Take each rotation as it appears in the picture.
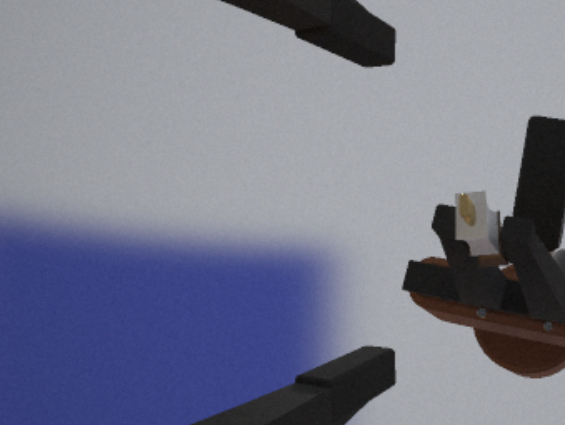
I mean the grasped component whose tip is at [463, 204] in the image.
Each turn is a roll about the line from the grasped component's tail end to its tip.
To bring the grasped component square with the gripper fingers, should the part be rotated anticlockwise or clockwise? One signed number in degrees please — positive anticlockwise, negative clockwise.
-15
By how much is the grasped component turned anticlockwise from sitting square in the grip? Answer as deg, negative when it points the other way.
+15
